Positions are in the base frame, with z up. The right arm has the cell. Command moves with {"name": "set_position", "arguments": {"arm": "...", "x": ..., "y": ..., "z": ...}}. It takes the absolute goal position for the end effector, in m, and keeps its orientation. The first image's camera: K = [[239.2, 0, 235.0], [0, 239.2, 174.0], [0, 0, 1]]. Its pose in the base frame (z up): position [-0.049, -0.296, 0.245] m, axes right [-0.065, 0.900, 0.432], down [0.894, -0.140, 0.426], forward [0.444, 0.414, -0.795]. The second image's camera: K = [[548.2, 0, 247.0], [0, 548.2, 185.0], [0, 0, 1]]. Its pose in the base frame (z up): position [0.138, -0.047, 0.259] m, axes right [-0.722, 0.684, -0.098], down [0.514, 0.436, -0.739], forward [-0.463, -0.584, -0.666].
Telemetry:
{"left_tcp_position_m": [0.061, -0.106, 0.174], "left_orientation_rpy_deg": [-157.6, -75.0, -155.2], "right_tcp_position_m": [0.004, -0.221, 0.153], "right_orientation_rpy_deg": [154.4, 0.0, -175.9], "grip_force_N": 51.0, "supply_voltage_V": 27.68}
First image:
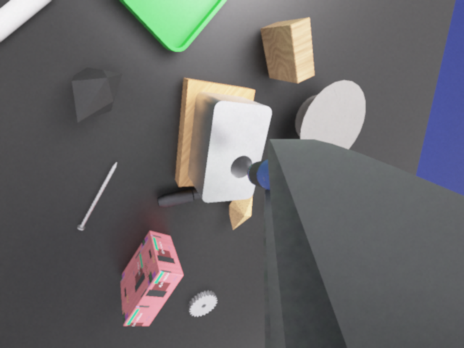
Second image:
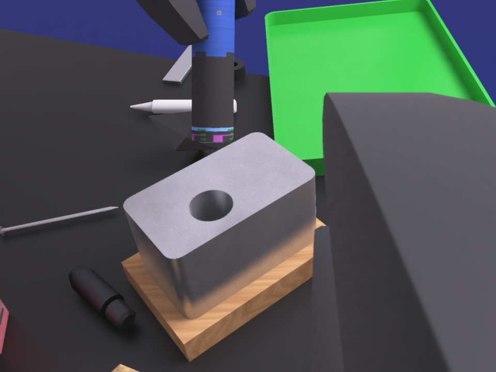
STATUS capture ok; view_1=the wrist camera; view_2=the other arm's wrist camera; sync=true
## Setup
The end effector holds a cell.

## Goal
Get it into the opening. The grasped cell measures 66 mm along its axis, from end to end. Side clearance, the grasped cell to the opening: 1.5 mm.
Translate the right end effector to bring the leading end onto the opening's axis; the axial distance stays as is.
{"name": "set_position", "arguments": {"arm": "right", "x": 0.013, "y": -0.219, "z": 0.153}}

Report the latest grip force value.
51.0 N

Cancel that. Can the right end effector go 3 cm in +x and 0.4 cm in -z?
{"name": "set_position", "arguments": {"arm": "right", "x": 0.034, "y": -0.221, "z": 0.149}}
